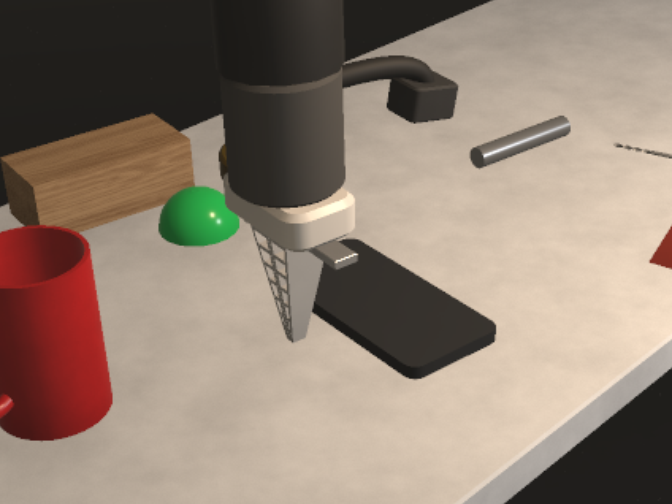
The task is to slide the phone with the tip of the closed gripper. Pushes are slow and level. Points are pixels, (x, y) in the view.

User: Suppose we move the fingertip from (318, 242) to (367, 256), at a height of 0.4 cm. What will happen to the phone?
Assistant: It slides, and turns clockwise by about 10° (seen from above).
